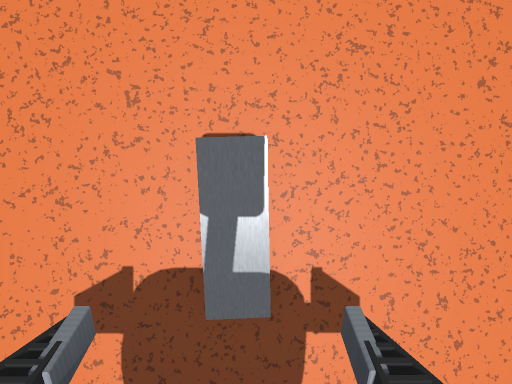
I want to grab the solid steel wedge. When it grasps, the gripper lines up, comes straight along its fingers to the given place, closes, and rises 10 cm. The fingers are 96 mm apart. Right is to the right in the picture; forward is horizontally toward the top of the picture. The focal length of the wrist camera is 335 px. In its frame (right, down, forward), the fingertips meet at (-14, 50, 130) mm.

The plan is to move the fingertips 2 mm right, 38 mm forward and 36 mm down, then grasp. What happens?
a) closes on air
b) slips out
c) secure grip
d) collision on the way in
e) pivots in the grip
a

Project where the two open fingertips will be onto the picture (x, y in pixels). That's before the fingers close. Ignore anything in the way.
(133, 218) and (325, 219)

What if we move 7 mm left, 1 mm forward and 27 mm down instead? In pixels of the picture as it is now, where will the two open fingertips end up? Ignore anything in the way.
(104, 299) and (310, 299)

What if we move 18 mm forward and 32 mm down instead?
(125, 259) and (323, 260)

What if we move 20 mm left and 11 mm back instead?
(39, 350) and (291, 349)
